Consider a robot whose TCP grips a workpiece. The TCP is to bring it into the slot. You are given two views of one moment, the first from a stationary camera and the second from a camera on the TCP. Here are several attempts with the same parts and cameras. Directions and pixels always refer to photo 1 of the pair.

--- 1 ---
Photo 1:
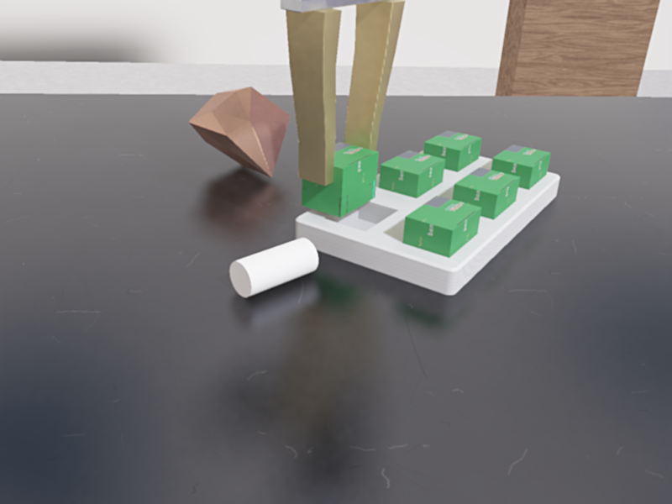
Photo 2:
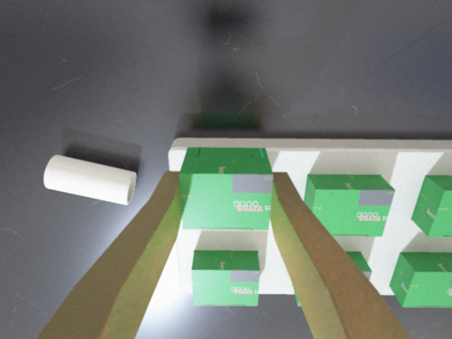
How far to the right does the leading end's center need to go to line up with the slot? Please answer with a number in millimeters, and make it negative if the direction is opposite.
15
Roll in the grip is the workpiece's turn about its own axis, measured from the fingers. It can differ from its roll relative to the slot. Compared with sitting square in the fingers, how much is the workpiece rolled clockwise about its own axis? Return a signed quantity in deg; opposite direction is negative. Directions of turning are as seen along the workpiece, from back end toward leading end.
0
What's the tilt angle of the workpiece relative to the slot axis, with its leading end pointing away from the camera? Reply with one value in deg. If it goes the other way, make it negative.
0
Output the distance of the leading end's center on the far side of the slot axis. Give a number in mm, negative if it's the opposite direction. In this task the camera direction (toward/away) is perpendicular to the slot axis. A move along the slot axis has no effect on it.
9

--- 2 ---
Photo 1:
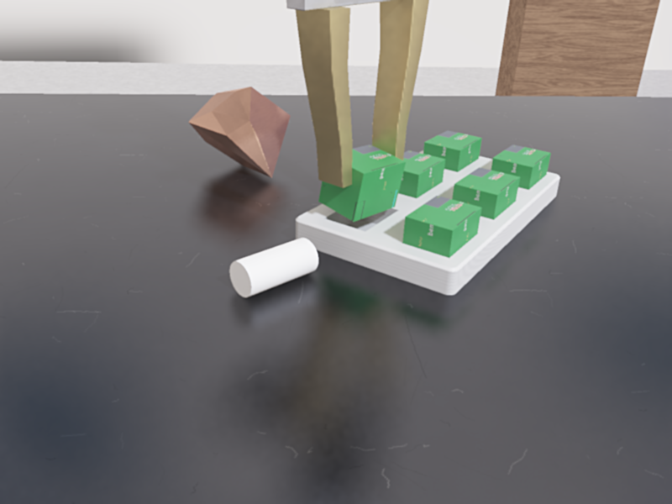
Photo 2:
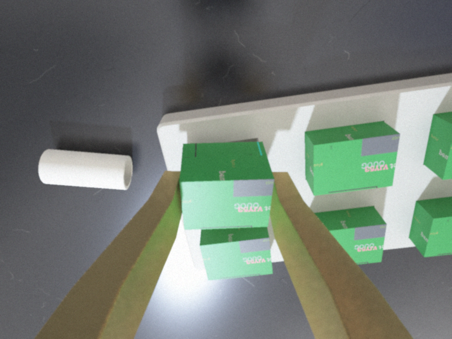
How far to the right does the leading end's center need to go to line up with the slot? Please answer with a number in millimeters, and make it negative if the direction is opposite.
3
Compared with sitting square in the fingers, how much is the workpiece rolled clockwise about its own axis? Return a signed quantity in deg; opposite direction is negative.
0
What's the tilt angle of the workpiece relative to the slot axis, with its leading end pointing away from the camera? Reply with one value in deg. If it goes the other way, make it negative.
2
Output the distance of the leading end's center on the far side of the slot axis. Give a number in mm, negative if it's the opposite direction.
2

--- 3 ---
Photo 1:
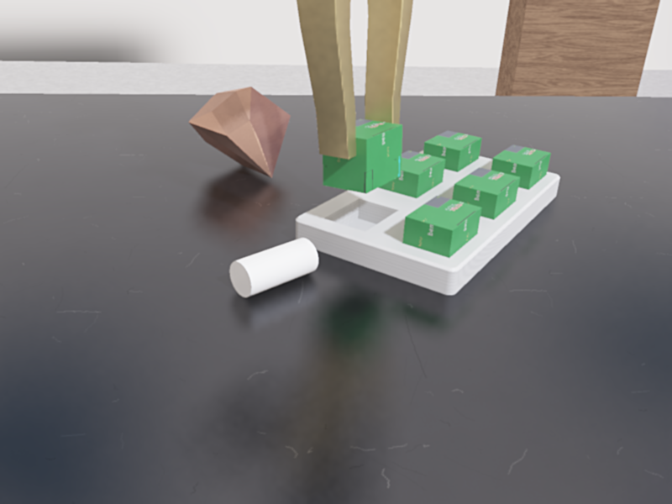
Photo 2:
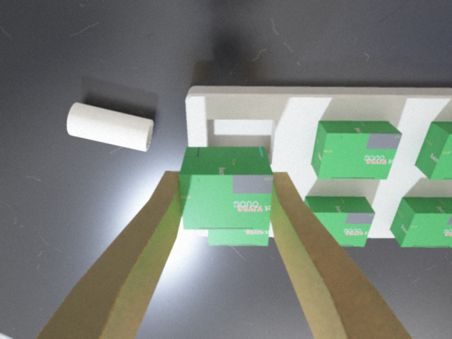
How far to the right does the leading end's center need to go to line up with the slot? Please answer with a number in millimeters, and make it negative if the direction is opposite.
1
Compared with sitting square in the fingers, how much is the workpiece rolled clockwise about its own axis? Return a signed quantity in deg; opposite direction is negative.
0
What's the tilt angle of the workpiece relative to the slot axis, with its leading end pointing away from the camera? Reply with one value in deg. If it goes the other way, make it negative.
-3
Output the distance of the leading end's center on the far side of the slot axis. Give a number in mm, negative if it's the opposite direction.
-10
